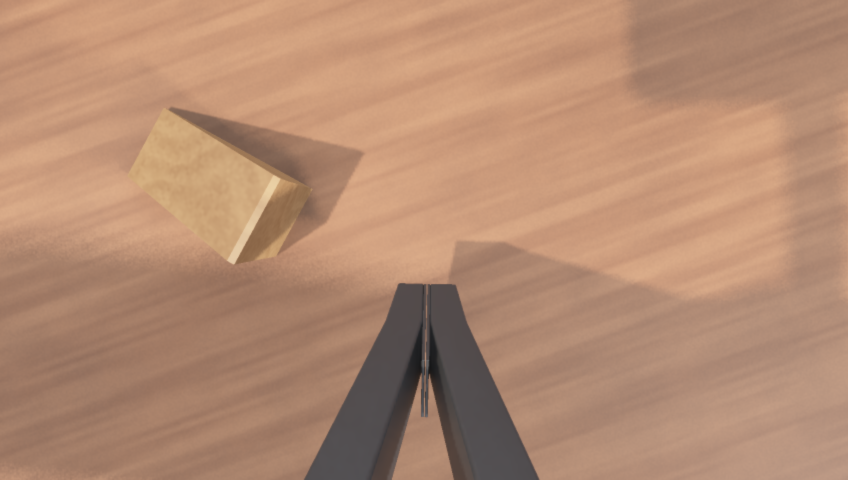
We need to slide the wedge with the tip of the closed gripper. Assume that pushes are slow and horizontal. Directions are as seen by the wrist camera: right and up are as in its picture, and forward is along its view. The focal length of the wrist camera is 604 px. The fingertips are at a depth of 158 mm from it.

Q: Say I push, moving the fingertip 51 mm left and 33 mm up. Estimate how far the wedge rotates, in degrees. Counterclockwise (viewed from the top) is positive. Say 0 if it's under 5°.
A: 21

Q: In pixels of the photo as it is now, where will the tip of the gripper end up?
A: (229, 182)

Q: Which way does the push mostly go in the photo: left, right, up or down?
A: left

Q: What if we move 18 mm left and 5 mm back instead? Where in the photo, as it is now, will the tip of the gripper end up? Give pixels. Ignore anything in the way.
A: (355, 311)

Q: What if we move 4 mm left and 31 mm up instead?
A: (412, 189)
